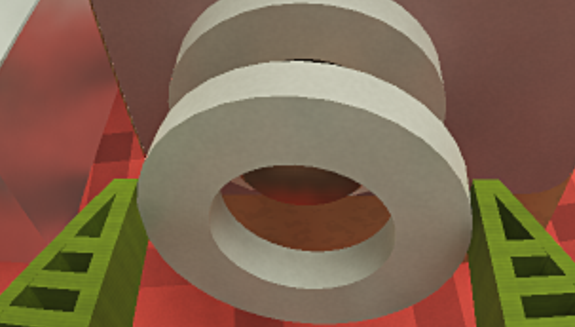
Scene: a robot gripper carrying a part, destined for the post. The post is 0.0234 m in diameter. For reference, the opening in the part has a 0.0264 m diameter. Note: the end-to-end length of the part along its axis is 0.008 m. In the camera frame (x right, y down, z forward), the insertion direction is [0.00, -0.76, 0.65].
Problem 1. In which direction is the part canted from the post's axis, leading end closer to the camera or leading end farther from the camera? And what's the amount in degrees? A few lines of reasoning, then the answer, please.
If it were straight, the part would be seen about 54° from end-on
It's seen about 46° from end-on
Its tail end leans 54 - 46 = 8° closer to the camera, so its leading end points farther from the camera
Answer: farther, 8°
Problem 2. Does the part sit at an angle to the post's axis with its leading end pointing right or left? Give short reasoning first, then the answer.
Leading end at (306, 195)
10 mm back along its center line: (298, 248)
If it were straight, that would be at (304, 254)
The difference has a component of 5.6 px left
At about 7.26 px/mm, that's 5.6 / 7.26 = 0.8 mm
Its tail end leans asin(0.8 / 10) = 5° that way, so its leading end points right
Answer: right
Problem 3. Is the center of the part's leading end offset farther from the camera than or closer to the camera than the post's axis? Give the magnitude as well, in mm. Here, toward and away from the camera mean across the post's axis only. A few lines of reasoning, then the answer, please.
Leading end at (306, 195), post at (303, 168)
Gap along the axis ≈ 6.5 mm
Pushed straight on, it lands at (308, 162)
Its miss has a component of 7.1 px closer to the camera
Scale that way ≈ 4.01 px/mm
Offset = 7.1 / 4.01 = 1.8 mm
Answer: closer, 1.8 mm
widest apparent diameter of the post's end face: 127 px
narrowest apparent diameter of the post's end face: 79 px
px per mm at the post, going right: 6.3
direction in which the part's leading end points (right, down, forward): [0.07, -0.66, 0.75]
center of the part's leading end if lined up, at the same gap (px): (301, 202)
